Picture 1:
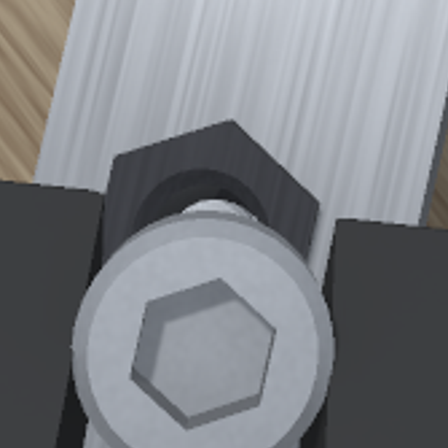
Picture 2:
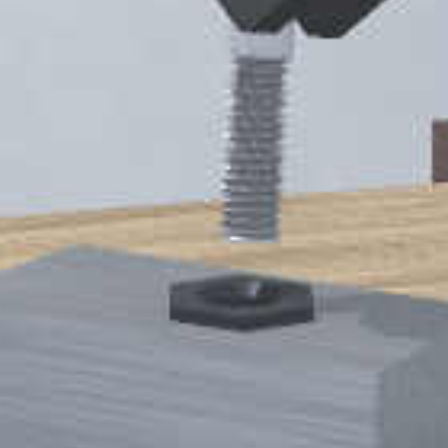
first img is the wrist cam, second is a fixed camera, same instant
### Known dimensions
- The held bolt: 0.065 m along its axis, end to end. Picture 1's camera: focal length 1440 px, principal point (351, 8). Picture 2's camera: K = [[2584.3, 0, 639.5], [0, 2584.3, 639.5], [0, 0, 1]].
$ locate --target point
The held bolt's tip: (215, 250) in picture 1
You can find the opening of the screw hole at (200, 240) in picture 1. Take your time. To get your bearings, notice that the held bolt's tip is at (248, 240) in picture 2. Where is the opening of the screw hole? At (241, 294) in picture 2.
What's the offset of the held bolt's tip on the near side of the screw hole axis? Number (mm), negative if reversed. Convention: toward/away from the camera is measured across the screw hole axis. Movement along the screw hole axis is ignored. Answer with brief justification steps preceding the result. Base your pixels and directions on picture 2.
Tip at (248, 240), screw hole at (241, 294)
Gap along the axis ≈ 9.4 mm
Pushed straight in, it lands at (249, 290)
Its miss has a component of 4.7 px to the far side
Scale that way ≈ 1.43 px/mm
Offset = 4.7 / 1.43 = 3.3 mm
=> -3.3
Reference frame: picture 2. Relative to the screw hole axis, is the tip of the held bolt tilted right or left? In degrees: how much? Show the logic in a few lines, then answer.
Tip at (248, 240)
30 mm back along its center line: (259, 74)
If it were straight, that would be at (247, 76)
The difference has a component of 12.3 px right
At about 5.61 px/mm, that's 12.3 / 5.61 = 2.2 mm
Its tail end leans asin(2.2 / 30) = 4° that way, so its tip points left
=> 4 degrees left
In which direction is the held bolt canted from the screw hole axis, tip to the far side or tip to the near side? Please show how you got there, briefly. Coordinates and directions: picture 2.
If it were straight, the held bolt would be seen about 76° from end-on
It's seen about 85° from end-on
Its tail end leans 85 - 76 = 9° to the far side, so its tip points to the near side
=> near side
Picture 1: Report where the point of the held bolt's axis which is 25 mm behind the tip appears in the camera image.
(212, 279)
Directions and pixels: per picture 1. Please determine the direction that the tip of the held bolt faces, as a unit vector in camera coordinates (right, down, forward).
[-0.08, 0.06, 1.00]
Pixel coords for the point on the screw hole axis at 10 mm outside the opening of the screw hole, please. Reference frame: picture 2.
(240, 241)
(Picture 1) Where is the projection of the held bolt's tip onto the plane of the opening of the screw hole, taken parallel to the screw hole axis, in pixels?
(230, 244)
